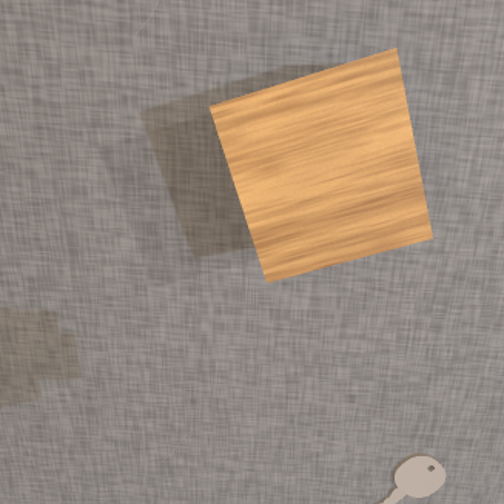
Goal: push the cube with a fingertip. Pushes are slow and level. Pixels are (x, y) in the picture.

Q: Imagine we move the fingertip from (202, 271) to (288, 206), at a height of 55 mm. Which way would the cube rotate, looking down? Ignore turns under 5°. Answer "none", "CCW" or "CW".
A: none
